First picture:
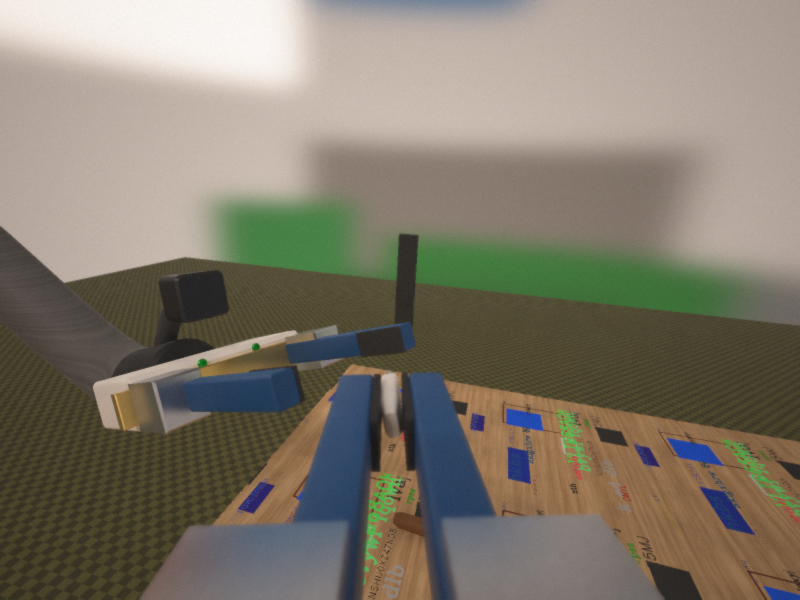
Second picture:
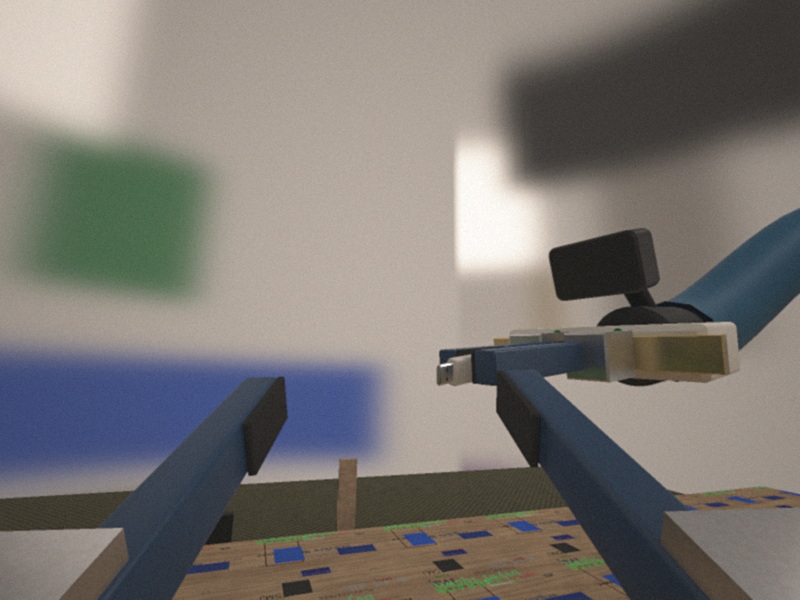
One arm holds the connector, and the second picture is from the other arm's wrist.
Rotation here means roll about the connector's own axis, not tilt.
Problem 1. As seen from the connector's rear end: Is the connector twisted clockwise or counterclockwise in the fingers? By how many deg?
counterclockwise, 8 deg
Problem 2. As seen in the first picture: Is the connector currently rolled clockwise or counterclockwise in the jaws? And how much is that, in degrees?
counterclockwise, 8 deg
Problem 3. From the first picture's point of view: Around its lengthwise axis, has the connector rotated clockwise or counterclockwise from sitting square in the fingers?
counterclockwise
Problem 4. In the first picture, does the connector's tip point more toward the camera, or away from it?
away
